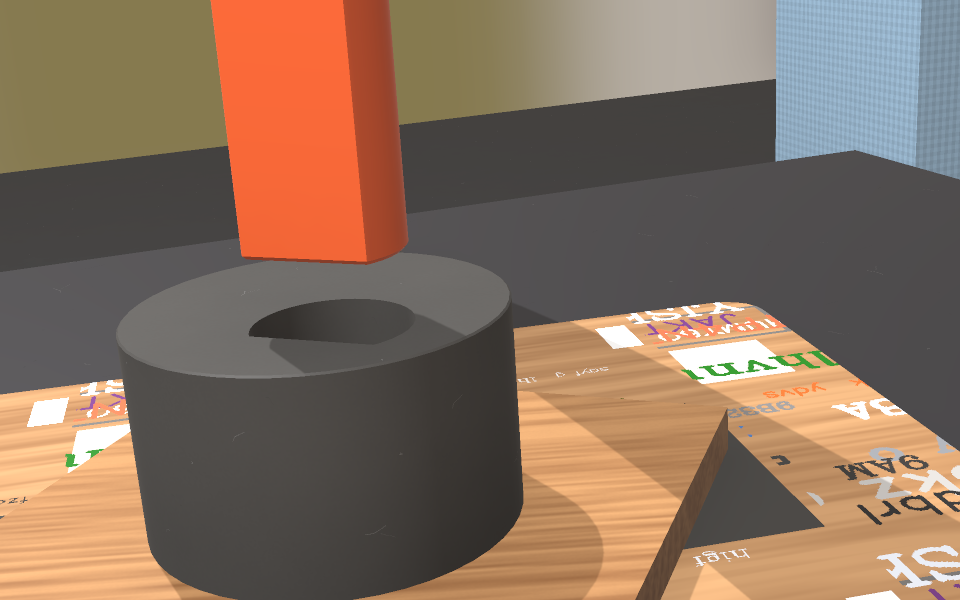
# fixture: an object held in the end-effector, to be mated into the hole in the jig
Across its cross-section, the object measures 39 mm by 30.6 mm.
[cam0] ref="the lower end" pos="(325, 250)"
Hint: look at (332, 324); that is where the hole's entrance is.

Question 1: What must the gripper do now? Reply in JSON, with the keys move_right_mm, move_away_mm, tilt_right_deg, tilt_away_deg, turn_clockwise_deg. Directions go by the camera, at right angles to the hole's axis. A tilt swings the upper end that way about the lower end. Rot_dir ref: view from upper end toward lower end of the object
{"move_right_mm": -0.3, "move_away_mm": -0.2, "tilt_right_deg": 0, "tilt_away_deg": 0, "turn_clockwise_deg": 0}
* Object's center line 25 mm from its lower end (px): (315, 144)
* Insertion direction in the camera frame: [0.06, 0.95, 0.30]
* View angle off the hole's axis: 72°
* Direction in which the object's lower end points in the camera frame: [0.06, 0.95, 0.30]

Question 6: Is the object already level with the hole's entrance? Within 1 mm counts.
No
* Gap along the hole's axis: 18.3 mm
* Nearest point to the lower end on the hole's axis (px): (324, 250)
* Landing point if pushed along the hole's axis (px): (333, 324)
